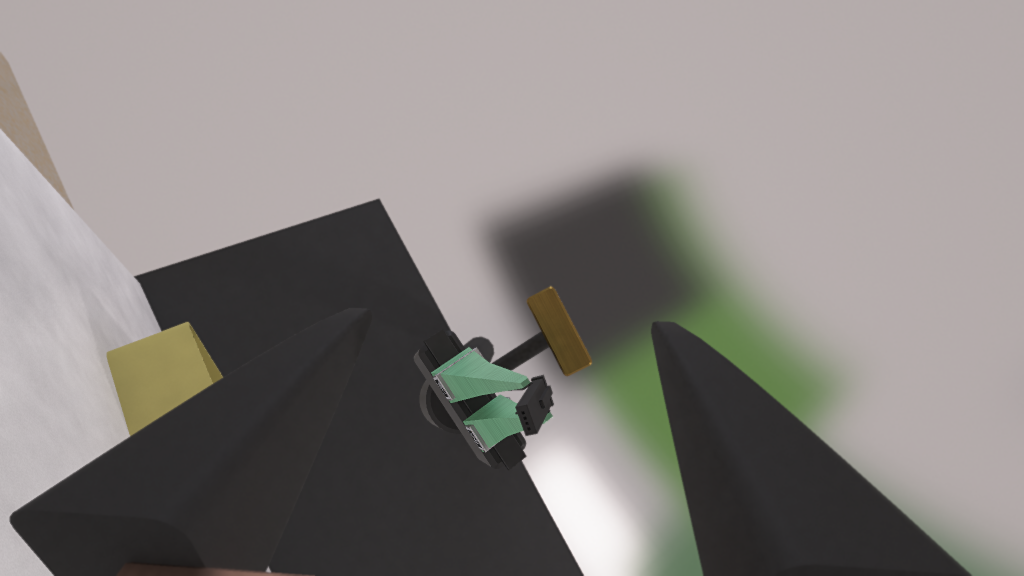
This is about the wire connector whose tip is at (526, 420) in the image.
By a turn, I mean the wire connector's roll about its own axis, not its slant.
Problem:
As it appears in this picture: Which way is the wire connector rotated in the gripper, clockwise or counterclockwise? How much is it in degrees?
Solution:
Clockwise, 16 deg

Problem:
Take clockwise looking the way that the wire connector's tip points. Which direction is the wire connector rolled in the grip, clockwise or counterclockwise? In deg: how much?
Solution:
Counterclockwise, 16 deg

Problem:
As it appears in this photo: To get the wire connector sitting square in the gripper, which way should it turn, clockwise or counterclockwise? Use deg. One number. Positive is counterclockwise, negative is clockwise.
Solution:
16

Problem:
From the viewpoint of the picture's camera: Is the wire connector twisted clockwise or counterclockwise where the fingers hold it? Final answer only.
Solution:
Clockwise
